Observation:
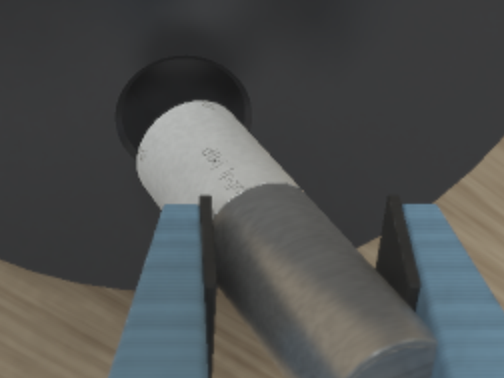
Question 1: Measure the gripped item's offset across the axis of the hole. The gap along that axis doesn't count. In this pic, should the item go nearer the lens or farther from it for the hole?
Farther

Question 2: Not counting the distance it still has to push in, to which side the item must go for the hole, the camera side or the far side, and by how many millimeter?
To the far side, 1.6 mm.

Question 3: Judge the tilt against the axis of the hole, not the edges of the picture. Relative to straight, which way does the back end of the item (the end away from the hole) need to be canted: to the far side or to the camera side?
Camera side

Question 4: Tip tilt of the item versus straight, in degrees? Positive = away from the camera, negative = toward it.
-2°

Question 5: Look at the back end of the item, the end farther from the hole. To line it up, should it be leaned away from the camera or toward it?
Toward it

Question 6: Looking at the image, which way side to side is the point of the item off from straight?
Left

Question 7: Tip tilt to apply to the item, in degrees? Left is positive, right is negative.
-22°
